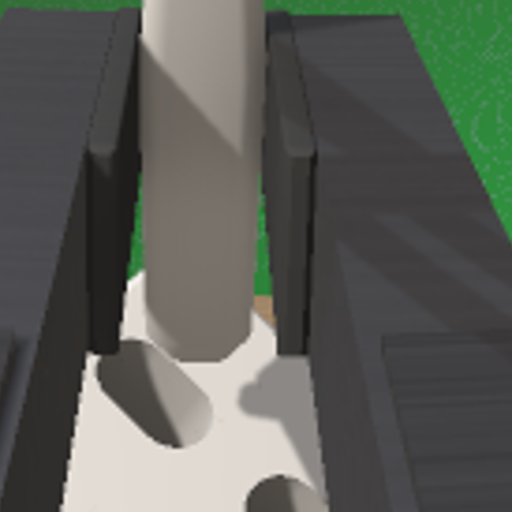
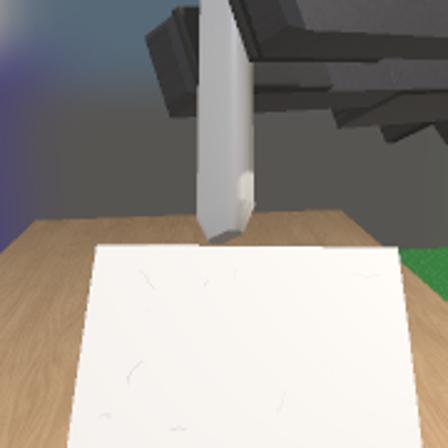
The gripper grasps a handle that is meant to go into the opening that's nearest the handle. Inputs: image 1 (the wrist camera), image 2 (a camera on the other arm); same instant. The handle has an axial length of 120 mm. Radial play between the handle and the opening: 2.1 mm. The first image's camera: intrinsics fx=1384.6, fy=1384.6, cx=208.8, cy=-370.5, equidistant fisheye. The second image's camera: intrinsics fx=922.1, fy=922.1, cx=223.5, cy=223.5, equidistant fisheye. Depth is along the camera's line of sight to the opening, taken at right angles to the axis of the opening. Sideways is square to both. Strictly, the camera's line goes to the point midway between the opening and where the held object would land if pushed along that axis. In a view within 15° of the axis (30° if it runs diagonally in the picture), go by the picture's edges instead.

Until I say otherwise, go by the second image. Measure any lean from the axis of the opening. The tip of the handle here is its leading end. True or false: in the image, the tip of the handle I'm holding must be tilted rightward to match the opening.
False
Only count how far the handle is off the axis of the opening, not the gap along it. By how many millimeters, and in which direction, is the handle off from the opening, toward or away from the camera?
1.0 mm away from the camera
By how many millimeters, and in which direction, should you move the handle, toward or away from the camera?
1.0 mm toward the camera
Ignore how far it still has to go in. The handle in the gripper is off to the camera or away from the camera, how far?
Away from the camera, 1.0 mm.
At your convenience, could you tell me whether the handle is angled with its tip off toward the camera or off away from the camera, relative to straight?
Away
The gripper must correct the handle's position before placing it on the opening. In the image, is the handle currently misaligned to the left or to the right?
To the left
